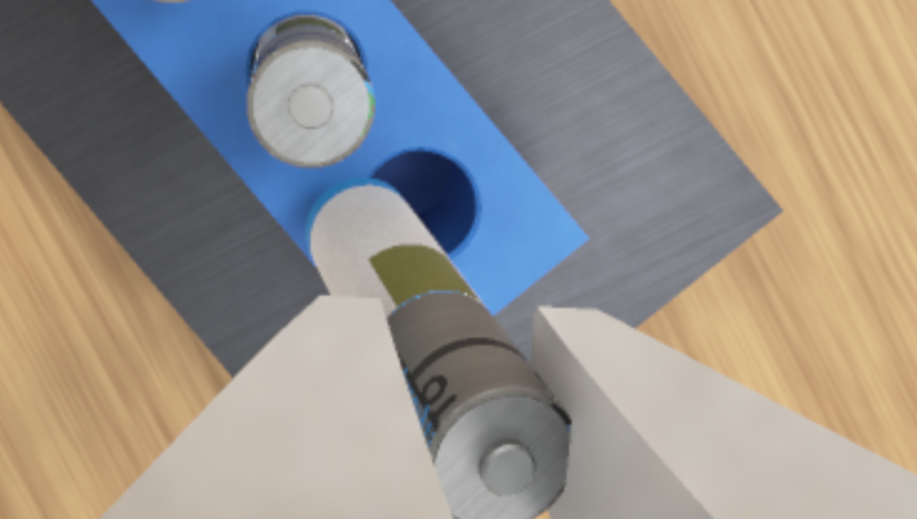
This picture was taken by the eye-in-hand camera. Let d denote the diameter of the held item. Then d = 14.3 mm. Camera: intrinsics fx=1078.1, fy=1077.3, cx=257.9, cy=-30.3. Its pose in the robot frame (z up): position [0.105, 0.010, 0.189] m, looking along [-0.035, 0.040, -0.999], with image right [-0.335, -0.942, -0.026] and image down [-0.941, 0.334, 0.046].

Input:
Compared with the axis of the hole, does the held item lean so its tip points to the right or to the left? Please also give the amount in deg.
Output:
left, 8 degrees
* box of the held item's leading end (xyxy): [305, 176, 409, 276]

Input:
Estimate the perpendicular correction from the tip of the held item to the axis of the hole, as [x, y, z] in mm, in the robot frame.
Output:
[-1.2, -8.8, 0.0]
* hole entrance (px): (420,207)

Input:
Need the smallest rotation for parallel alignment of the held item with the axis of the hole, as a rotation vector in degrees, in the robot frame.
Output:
[-8, 11, 0]
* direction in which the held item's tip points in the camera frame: [-0.17, -0.18, 0.97]
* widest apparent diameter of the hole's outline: 114 px
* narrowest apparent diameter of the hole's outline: 111 px

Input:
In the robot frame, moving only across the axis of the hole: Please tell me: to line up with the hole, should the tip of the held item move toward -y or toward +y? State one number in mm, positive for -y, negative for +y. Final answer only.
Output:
8.8
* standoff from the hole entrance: 3.1 mm

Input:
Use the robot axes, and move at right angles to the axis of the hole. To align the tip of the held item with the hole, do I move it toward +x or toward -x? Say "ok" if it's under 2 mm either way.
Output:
ok
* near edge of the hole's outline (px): (402,154)
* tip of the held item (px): (357,227)

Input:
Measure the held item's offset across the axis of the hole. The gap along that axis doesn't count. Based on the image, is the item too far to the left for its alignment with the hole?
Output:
Yes

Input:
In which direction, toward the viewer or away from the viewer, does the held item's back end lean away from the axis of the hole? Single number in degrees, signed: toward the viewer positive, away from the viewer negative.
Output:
-11

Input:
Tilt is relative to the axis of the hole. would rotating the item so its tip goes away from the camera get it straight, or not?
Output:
yes
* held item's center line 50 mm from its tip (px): (503,462)
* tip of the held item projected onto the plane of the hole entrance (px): (355,220)
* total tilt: 14 degrees
